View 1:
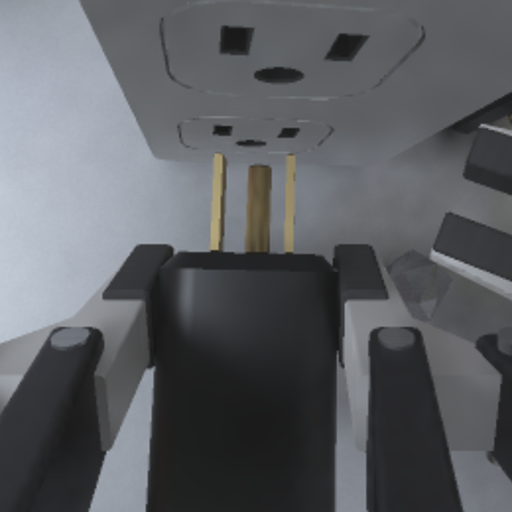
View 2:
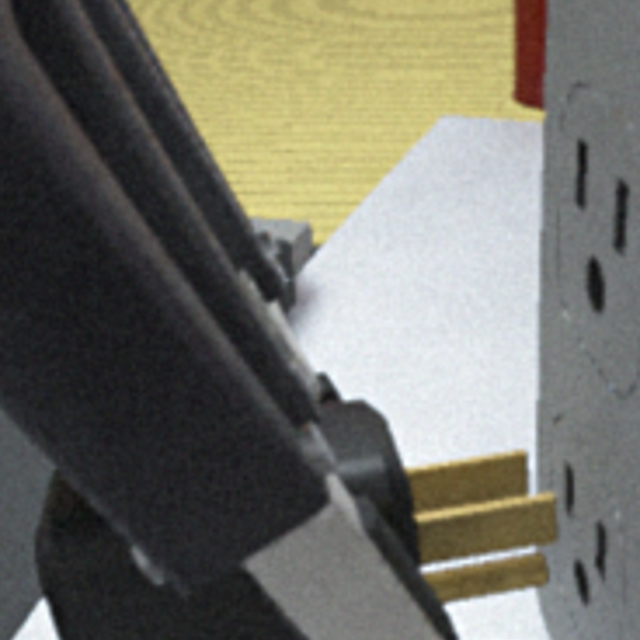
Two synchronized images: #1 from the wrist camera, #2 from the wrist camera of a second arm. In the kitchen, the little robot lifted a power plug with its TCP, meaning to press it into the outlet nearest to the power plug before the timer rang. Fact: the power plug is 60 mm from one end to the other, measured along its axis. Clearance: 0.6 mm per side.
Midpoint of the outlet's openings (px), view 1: [253, 137]
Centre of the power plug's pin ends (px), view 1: [258, 161]
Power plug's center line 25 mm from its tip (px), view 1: [253, 295]
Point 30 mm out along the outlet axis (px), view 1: [251, 290]
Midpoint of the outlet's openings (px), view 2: [583, 549]
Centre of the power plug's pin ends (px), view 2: [543, 529]
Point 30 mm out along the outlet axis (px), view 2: [359, 593]
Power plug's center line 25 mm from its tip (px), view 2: [349, 563]
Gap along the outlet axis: 6 mm
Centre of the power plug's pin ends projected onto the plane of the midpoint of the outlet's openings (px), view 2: [585, 521]
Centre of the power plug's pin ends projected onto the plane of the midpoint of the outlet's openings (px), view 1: [258, 131]
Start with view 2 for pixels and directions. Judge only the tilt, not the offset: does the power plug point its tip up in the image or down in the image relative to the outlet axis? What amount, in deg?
1 degree down
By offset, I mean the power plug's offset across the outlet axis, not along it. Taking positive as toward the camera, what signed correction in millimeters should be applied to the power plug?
-4 mm
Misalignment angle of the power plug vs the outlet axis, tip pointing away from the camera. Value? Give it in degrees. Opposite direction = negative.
-1
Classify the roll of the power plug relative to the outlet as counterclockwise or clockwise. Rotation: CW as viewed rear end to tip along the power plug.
Counterclockwise
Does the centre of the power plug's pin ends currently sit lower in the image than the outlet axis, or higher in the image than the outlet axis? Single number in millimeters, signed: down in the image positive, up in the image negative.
-4
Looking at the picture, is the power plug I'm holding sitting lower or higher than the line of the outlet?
higher
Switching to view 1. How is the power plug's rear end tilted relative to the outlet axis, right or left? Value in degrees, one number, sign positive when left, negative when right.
1
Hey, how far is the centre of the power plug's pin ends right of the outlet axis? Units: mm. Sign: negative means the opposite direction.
1
